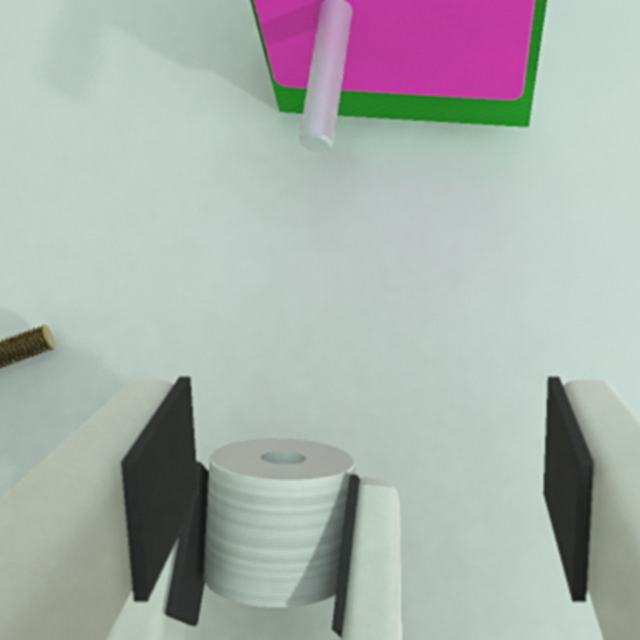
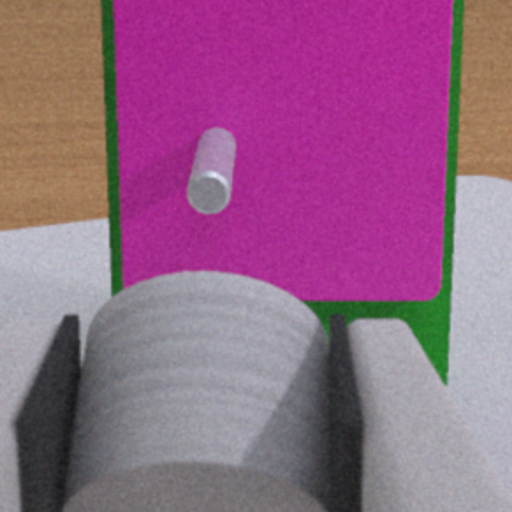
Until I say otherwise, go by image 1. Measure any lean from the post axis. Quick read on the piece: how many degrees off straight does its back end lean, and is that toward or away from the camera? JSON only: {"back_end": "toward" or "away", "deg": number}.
{"back_end": "away", "deg": 30}
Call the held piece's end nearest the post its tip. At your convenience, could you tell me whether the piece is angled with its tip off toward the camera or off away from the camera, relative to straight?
Toward
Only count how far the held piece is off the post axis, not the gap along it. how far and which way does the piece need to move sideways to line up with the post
2.5 mm left
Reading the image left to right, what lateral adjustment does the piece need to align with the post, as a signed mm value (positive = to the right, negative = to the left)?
-2.5 mm
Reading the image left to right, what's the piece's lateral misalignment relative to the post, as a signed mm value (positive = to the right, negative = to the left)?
+2.5 mm
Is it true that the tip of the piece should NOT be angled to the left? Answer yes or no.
yes
